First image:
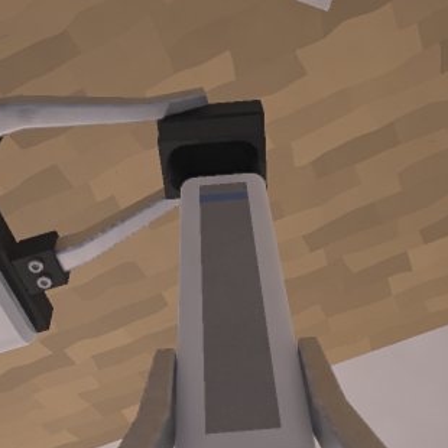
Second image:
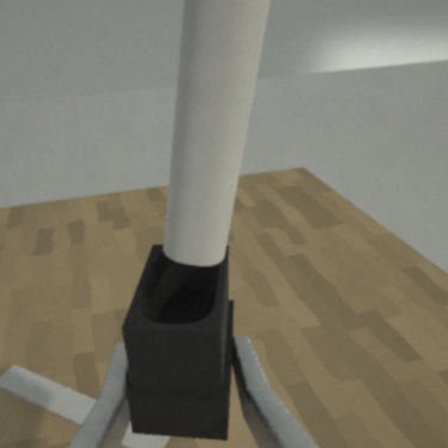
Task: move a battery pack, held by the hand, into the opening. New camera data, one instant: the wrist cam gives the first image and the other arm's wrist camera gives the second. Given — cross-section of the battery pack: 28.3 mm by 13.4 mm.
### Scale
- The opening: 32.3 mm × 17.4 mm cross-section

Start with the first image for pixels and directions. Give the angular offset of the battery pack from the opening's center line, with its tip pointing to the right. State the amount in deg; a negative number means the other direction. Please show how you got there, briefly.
Tip at [223, 192]
50 mm back along its center line: [232, 297]
If it were straight, that would be at [230, 274]
The difference has a component of 0.9 px to the right
At about 3.85 px/mm, that's 0.9 / 3.85 = 0.2 mm
Its back end leans asin(0.2 / 50) = 0° that way
So: 0
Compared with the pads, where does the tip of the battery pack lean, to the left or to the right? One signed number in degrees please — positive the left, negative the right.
0
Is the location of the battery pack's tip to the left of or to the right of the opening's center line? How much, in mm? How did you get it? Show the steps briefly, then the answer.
Tip at [223, 192], opening at [214, 167]
Gap along the axis ≈ 11.9 mm
Pushed straight in, it lands at [222, 178]
Its miss has a component of 7.6 px to the right
Scale that way ≈ 2.87 px/mm
Offset = 7.6 / 2.87 = 2.6 mm
So: 2.6 mm right
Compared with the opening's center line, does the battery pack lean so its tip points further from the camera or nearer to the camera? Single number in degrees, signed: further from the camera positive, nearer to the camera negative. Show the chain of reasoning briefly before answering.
Tip at [223, 192]
50 mm back along its center line: [232, 297]
If it were straight, that would be at [230, 274]
The difference has a component of 24.4 px further from the camera
At about 3.18 px/mm, that's 24.4 / 3.18 = 7.7 mm
Its back end leans asin(7.7 / 50) = 9° that way, so its tip points nearer to the camera
So: -9
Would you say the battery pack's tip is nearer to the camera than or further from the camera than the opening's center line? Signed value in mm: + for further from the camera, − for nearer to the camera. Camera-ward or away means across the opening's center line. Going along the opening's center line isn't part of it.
4.2
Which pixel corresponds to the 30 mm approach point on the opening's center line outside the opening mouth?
[215, 205]
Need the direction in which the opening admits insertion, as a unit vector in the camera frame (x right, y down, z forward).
[-0.05, -0.57, 0.82]
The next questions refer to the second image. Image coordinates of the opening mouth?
[181, 280]
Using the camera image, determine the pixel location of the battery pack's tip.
[198, 232]
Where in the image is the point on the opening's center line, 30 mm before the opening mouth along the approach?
[173, 160]
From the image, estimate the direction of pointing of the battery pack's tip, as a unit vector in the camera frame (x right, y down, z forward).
[-0.09, 0.81, 0.59]
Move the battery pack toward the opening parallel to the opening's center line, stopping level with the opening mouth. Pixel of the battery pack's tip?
[199, 275]
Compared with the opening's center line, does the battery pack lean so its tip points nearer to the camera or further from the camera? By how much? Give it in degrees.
1° further
